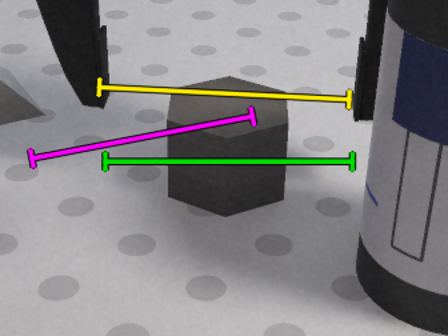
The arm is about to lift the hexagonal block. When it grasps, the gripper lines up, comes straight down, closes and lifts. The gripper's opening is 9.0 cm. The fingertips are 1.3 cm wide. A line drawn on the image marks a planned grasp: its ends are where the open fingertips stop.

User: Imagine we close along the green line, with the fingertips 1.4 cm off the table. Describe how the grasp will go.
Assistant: It's held firmly, and lifts cleanly.
